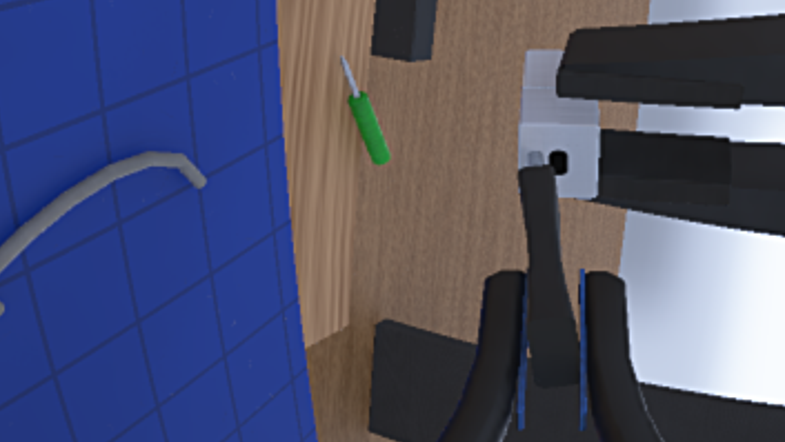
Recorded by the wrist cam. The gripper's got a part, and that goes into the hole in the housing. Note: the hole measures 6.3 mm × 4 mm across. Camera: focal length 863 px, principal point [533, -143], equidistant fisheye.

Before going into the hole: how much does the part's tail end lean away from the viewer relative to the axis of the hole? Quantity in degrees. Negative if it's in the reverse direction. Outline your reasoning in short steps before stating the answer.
If it were straight, the part would be seen about 35° from end-on
It's seen about 28° from end-on
Its tail end leans 35 - 28 = 7° toward the viewer, so its leading end points away from the viewer
=> -7
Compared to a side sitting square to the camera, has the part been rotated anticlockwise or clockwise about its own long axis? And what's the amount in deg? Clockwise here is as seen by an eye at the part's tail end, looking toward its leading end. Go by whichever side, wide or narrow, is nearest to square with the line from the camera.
anticlockwise, 2°
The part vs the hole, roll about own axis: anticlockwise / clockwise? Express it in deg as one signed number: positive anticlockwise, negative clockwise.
7
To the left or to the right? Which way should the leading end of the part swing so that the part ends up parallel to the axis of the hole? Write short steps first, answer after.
Leading end at [535, 163]
50 mm back along its center line: [551, 314]
If it were straight, that would be at [524, 343]
The difference has a component of 24.9 px to the right
At about 6.74 px/mm, that's 24.9 / 6.74 = 3.7 mm
Its tail end leans asin(3.7 / 50) = 4° that way, so its leading end points to the left
=> right
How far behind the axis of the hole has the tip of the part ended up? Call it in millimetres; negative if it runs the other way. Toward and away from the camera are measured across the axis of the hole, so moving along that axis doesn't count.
-0.1
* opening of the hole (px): [558, 163]
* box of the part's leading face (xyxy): [525, 150, 545, 176]
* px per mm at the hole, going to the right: 5.0
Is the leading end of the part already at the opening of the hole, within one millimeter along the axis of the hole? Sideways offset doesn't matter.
yes
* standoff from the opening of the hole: 0.5 mm
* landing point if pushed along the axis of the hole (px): [535, 161]
